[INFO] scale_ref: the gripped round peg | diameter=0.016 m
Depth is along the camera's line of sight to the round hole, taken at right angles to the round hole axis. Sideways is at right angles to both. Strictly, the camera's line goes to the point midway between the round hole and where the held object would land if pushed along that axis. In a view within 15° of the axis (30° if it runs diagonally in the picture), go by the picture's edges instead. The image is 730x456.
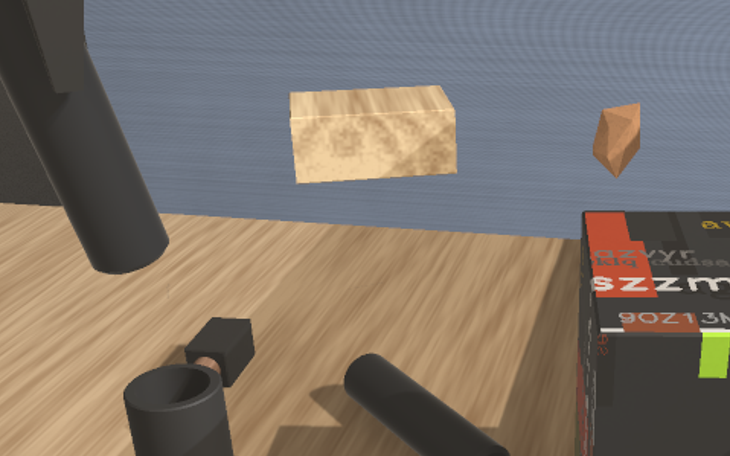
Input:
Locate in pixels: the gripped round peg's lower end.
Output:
[133, 257]

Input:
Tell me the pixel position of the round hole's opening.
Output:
[172, 385]

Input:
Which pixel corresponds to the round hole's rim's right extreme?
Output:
[210, 378]

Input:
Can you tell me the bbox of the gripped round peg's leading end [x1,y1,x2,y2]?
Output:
[101, 241, 165, 274]

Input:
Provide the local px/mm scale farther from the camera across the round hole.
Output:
2.1

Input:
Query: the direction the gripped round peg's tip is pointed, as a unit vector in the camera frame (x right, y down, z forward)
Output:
[0.18, 0.82, 0.55]

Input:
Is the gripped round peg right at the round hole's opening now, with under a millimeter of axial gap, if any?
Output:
no

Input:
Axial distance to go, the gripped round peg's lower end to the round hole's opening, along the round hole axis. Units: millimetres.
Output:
34 mm

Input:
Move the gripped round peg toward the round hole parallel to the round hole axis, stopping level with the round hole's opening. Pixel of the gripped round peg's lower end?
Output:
[160, 398]

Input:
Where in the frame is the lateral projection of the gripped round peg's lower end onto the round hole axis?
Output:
[147, 247]

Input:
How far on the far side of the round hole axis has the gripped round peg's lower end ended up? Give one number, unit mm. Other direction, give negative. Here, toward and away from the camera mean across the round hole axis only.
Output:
-5

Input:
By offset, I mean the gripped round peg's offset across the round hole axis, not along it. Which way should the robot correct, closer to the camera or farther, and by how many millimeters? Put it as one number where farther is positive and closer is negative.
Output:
+5 mm

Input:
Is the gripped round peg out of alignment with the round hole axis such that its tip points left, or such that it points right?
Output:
right

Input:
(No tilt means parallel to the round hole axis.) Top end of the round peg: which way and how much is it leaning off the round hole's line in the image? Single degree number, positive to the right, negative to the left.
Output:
-12°

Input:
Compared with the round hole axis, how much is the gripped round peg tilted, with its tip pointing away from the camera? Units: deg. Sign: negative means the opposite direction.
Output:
2

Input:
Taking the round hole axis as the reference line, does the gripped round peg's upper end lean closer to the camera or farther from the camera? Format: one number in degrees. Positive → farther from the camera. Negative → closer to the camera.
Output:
-2

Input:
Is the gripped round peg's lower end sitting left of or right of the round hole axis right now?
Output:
left

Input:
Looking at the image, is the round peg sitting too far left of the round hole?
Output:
Yes
